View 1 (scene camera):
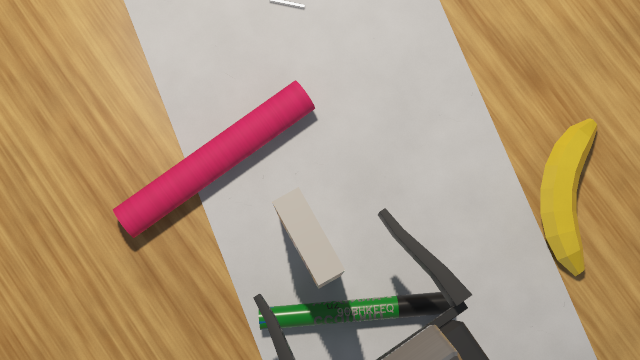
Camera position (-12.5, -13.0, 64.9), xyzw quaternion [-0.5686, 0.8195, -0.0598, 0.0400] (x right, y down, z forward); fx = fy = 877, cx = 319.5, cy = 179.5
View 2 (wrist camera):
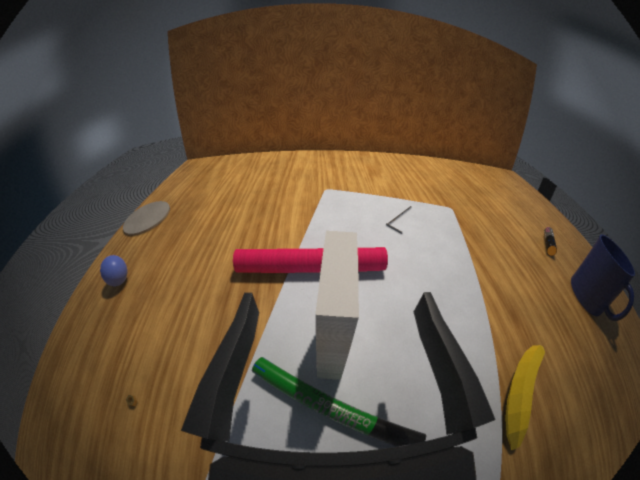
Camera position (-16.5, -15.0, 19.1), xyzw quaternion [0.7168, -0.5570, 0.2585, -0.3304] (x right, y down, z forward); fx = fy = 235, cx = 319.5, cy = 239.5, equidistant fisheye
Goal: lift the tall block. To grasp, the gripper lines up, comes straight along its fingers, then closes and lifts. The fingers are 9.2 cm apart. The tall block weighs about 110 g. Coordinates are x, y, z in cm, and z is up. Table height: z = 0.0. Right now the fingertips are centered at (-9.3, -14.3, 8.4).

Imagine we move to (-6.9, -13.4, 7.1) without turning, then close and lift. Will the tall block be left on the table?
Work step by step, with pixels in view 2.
Open fingertips: (262, 282) and (398, 282)
Their height above the table: 7.1 cm
Way in: clear.
The fingers overlap it by 4.4 cm from their tips.
Width at the pads: 2.0 cm
Once gripped, the pads press on it head-on.
Weight: about 110 g
Center of mass: (334, 317)
The pads can hold that.
Answer: No

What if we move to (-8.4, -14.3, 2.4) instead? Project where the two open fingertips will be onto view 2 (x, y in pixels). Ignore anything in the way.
(276, 337) and (393, 336)

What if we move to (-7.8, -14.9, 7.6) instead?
(276, 293) and (422, 292)

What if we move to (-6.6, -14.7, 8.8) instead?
(279, 265) and (424, 265)

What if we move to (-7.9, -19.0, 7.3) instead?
(342, 312) and (474, 303)
